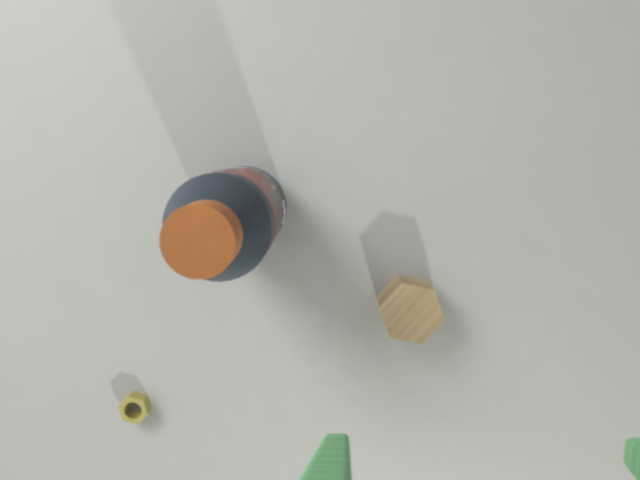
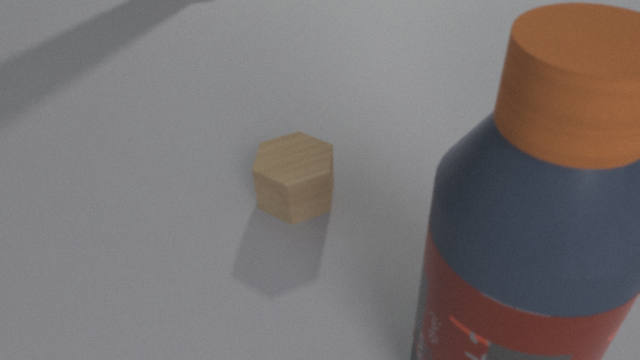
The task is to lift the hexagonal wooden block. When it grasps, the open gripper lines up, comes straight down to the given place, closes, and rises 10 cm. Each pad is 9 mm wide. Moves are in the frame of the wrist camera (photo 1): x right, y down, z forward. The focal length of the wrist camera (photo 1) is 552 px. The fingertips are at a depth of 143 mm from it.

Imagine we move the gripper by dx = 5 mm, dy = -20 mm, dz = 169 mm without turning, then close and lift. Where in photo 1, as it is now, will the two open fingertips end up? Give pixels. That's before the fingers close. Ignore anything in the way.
(341, 299) and (467, 300)

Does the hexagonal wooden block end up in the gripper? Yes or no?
Yes
